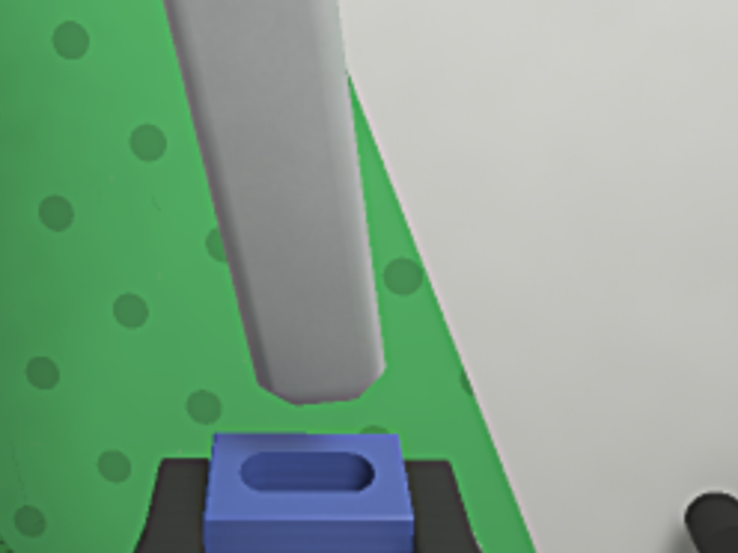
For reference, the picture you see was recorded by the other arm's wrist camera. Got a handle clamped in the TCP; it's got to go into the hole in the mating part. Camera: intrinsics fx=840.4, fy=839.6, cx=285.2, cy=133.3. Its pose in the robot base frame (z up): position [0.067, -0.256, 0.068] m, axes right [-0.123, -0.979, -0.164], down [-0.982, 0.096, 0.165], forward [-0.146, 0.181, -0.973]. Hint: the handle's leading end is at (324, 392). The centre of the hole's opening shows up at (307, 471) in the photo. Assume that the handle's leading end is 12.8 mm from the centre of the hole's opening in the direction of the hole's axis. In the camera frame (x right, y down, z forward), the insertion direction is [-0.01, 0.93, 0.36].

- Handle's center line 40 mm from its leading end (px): (272, 116)
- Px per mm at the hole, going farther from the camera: 5.7
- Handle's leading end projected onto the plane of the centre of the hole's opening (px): (321, 474)
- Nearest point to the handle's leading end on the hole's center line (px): (309, 390)
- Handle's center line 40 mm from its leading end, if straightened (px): (333, 83)
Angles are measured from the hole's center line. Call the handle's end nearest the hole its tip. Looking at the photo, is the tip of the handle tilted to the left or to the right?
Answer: To the right.
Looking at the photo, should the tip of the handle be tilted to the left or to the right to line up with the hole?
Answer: To the left.
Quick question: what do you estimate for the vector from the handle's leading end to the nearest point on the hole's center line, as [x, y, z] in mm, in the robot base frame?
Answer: [0.3, 1.9, -0.1]
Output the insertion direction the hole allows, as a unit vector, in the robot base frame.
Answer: [-0.97, 0.16, -0.19]
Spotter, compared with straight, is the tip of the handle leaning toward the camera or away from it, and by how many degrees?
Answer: Away from the camera, 11°
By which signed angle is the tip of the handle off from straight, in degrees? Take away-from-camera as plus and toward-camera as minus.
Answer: +11°
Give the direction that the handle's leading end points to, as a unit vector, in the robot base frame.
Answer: [-0.92, 0.03, -0.39]
